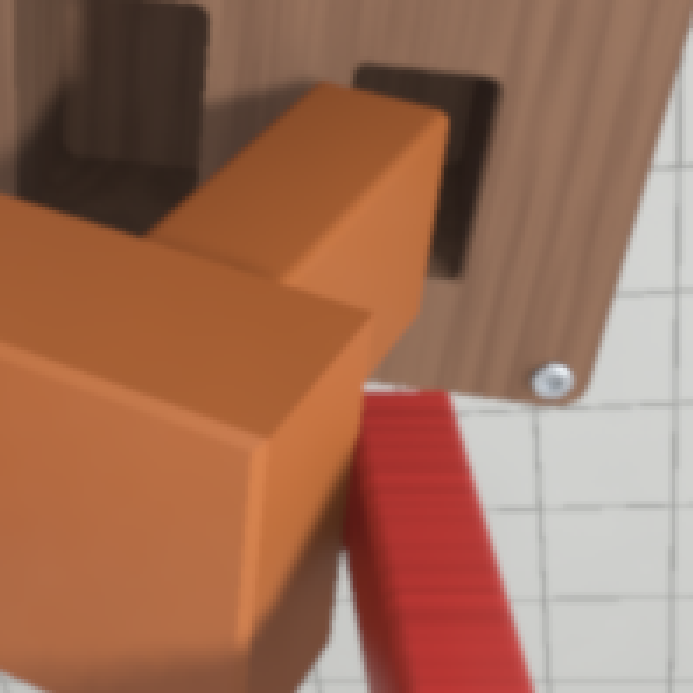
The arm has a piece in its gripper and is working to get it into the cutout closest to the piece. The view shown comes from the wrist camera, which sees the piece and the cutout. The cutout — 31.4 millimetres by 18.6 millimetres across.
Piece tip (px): (367, 202)
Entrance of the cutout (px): (409, 179)
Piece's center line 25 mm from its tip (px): (285, 290)
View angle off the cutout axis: 29.6°
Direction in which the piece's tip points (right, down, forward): [0.52, -0.50, 0.69]
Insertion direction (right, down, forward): [0.18, -0.59, 0.78]
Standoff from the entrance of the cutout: 6.0 mm
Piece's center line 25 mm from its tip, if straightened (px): (357, 309)
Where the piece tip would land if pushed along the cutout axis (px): (369, 180)
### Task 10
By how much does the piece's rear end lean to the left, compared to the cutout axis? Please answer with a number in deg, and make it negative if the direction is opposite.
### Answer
20.6
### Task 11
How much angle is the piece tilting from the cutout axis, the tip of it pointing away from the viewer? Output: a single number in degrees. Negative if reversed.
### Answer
2.3
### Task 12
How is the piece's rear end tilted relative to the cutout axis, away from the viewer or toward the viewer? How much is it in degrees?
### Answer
2.3° toward
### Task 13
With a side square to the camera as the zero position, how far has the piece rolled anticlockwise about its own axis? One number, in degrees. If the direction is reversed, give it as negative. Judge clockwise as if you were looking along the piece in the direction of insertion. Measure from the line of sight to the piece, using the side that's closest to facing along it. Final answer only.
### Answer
31.1
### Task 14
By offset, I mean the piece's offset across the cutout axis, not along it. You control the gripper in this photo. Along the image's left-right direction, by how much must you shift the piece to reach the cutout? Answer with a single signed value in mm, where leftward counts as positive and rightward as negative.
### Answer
-5.2 mm
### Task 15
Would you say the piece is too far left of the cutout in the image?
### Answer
Yes
